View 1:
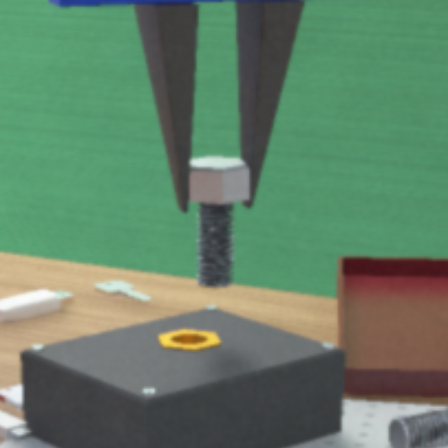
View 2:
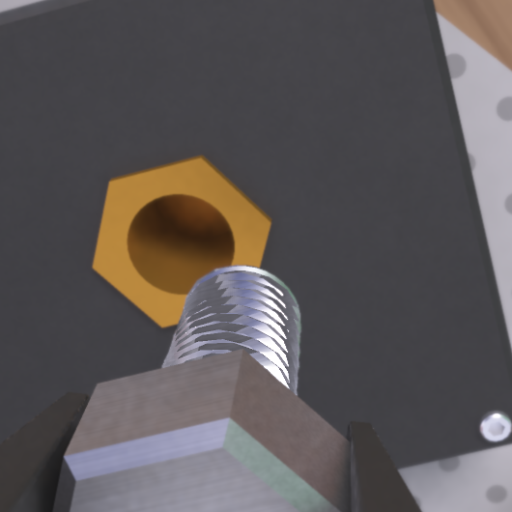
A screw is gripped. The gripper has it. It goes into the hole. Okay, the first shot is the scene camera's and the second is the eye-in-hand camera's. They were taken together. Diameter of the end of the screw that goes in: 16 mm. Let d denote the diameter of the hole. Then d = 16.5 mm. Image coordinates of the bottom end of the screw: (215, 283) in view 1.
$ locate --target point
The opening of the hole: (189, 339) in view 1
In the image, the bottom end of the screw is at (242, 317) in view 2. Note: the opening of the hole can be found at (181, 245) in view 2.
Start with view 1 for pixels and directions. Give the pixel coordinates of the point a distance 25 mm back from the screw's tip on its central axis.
(215, 225)
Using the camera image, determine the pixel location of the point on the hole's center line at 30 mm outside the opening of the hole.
(189, 270)
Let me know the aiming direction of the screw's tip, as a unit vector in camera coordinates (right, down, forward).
[0.00, 0.89, 0.45]
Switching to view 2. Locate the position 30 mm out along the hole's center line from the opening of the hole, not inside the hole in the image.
(146, 330)
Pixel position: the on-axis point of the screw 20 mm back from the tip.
(227, 391)
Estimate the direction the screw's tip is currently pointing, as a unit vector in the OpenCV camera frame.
[0.00, -0.37, 0.93]
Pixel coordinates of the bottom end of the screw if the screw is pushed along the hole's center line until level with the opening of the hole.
(256, 253)
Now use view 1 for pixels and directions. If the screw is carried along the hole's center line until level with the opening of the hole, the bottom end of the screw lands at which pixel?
(214, 336)
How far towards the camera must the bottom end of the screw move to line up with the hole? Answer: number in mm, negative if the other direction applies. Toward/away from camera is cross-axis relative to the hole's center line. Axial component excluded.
+4
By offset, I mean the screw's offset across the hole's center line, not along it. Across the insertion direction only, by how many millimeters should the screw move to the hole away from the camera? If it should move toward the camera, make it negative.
-4 mm
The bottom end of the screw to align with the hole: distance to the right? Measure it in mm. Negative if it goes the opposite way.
-11
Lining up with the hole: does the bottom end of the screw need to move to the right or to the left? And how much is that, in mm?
11 mm left
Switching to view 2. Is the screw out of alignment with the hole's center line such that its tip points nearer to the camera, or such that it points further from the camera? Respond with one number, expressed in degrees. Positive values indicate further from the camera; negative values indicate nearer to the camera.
0
